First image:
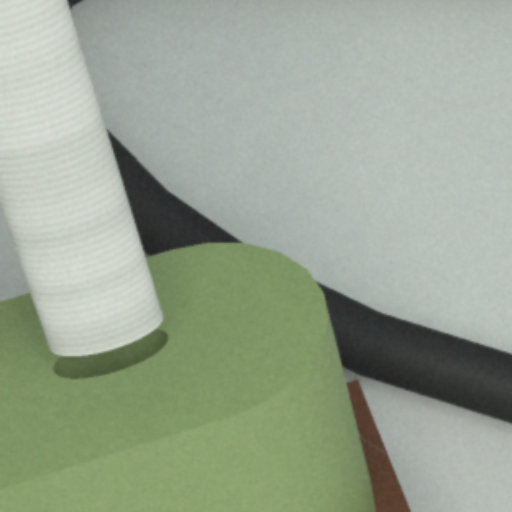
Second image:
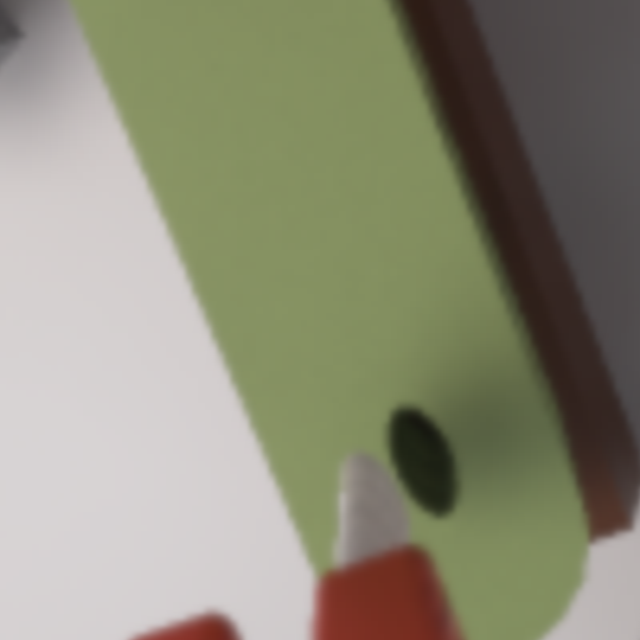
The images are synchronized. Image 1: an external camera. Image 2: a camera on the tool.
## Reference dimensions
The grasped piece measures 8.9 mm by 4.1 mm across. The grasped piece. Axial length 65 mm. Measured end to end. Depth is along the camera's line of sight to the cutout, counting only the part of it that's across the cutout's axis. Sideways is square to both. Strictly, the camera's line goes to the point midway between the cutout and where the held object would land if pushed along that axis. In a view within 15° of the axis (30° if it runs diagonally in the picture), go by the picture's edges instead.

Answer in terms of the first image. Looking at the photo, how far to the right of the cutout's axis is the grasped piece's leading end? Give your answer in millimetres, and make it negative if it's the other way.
0.2

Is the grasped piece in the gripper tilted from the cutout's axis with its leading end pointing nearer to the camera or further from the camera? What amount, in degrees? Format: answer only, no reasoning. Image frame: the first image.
0°

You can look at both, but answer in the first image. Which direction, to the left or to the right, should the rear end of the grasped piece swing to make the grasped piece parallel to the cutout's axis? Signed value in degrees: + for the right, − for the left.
0

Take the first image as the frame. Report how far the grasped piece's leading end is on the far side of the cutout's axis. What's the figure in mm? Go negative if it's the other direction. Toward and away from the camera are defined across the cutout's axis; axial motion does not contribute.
-3.8
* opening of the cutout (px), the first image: [110, 353]
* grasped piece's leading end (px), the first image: [107, 334]
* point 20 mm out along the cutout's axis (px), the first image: [48, 162]
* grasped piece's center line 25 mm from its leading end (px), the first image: [26, 83]
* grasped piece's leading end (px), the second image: [376, 506]
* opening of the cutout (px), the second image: [423, 461]
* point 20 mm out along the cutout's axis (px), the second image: [428, 562]
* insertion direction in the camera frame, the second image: [0.09, -0.29, 0.95]
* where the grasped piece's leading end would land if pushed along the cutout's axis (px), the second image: [376, 481]
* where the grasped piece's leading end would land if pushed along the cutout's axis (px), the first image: [123, 383]

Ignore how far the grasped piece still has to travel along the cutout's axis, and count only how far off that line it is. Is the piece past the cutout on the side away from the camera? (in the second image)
Yes

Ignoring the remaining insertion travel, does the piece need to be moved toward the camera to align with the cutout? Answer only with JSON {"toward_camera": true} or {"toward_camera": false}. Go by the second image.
{"toward_camera": true}
